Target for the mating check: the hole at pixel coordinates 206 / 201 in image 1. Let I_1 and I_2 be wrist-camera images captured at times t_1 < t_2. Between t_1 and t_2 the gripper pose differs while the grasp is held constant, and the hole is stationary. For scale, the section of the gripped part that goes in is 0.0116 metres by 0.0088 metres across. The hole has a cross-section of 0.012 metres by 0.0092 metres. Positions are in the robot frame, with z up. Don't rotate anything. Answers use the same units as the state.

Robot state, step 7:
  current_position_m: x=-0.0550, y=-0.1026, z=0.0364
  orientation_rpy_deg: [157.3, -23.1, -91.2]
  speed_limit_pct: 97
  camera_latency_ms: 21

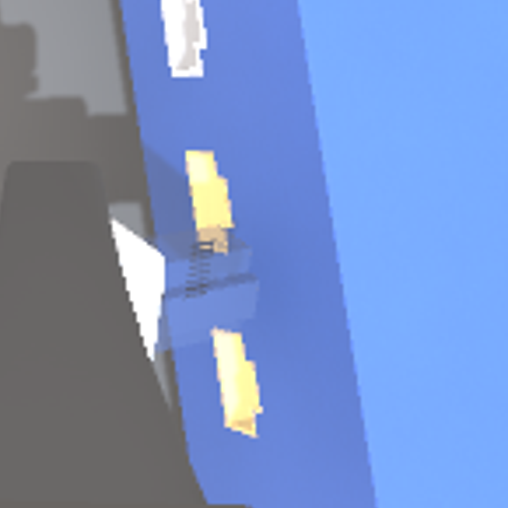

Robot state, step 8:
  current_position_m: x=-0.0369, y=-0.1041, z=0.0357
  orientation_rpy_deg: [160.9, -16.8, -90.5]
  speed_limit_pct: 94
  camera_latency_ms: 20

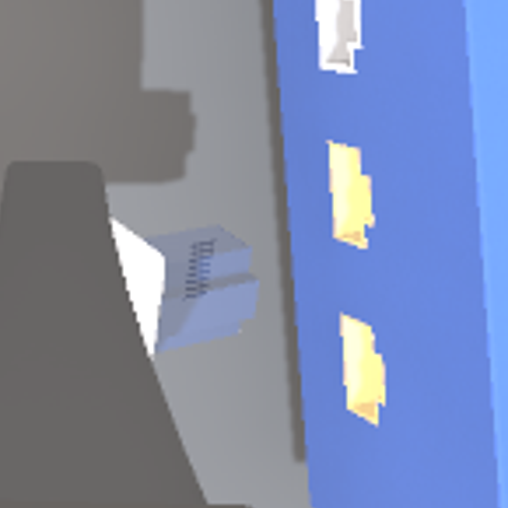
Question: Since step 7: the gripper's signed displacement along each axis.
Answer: x=0.0181, y=-0.0015, z=-0.0007
